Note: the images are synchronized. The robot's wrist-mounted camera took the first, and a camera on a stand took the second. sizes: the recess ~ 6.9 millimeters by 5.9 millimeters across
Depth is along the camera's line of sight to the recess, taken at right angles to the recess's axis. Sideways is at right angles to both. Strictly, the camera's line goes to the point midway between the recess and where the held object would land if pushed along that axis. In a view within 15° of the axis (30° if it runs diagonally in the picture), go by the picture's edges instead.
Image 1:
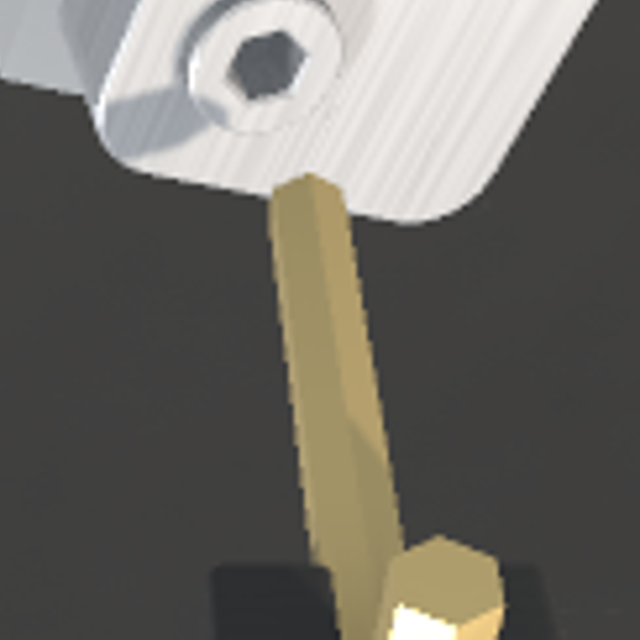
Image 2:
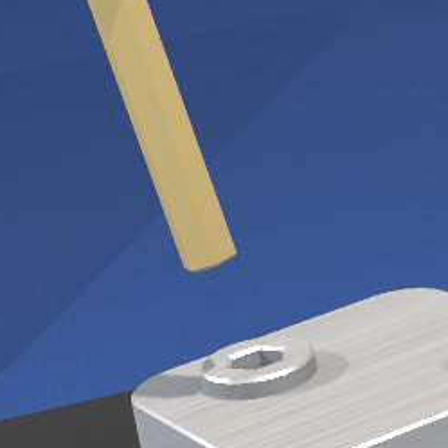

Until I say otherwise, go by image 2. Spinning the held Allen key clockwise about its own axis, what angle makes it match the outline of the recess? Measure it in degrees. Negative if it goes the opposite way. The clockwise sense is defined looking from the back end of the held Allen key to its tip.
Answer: 20
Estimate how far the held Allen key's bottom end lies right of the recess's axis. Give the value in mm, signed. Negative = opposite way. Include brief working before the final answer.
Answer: Tip at (211, 263), recess at (256, 357)
Gap along the axis ≈ 13.0 mm
Pushed straight in, it lands at (232, 370)
Its miss has a component of 26.3 px left
Scale that way ≈ 8.81 px/mm
Offset = 26.3 / 8.81 = 3.0 mm
Answer: -3.0
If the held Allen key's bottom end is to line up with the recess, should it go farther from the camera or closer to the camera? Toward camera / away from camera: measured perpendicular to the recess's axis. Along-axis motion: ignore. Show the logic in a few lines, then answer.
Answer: Image 2: tip at (211, 263), recess at (256, 357)
Image 1: tip at (305, 201), recess at (267, 68)
Let g be the gap along the axis, d the offset away from image 2's camera, and s the offset to the right in image 2
s ≈ -3.0 mm
In image 2 it looks 11.3 mm out along the axis: 0.94 g + 0.35 d = 11.3
In image 1 it looks 10.6 mm out along the axis: 0.6 g - 0.76 d - 0.26 s = 10.6
Solving: g = 13.0 mm, d = -2.7 mm
Answer: Farther
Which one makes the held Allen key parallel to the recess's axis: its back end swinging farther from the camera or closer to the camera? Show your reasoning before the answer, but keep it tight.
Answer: If it were straight, the held Allen key would be seen about 72° from end-on
It's seen about 79° from end-on
Its back end leans 79 - 72 = 7° farther from the camera, so its tip points closer to the camera
Answer: Closer
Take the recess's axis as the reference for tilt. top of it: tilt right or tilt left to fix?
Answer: right
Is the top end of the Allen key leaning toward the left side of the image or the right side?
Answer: Left side
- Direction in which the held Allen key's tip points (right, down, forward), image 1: [0.00, -0.74, 0.67]
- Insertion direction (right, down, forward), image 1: [-0.19, -0.71, 0.68]
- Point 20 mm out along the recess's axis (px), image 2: (225, 193)
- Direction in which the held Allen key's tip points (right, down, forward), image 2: [0.30, 0.92, 0.24]
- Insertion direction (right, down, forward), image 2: [0.14, 0.93, 0.34]
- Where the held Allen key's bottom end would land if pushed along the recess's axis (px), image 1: (261, 109)
